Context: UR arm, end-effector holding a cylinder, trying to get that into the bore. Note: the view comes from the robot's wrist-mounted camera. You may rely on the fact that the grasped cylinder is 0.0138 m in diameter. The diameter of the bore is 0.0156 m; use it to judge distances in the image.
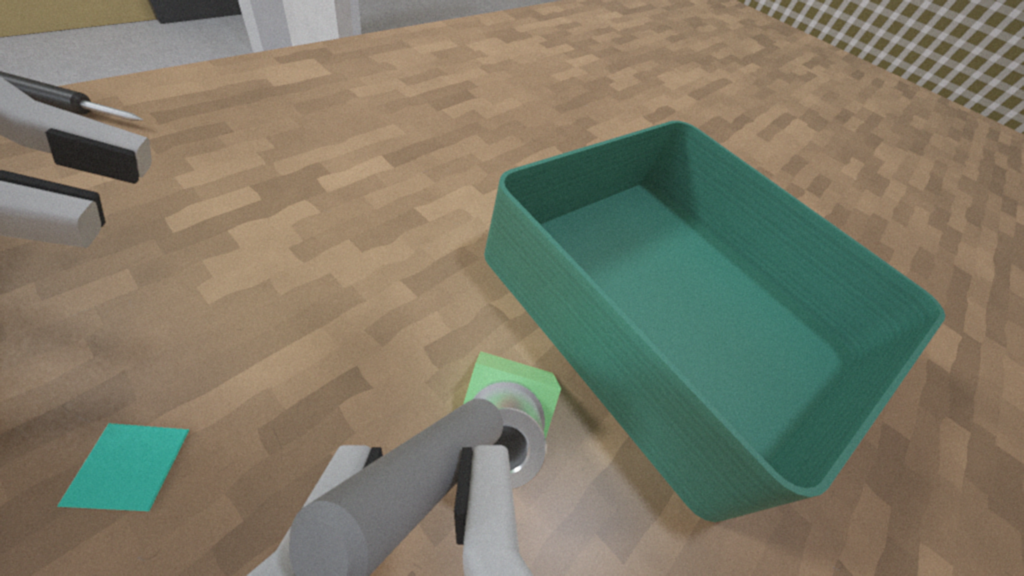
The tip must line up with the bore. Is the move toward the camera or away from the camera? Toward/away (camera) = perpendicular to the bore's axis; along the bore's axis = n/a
away
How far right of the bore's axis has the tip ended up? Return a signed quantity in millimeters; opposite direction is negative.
-7.8
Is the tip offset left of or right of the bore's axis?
left
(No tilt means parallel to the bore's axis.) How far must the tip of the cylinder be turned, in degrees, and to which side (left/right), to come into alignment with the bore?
17 degrees, left
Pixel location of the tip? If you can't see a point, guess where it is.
[482, 420]
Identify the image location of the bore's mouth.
[505, 449]
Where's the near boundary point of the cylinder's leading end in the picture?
[484, 403]
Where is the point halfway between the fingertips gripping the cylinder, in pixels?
[423, 461]
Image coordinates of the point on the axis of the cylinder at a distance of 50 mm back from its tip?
[380, 504]
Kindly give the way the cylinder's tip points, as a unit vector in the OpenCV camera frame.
[0.30, 0.01, 0.95]
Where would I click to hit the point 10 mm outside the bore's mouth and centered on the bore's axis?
[504, 462]
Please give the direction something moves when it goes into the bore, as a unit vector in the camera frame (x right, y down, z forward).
[0.00, -0.01, 1.00]
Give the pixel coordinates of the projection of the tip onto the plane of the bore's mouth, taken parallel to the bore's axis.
[486, 401]
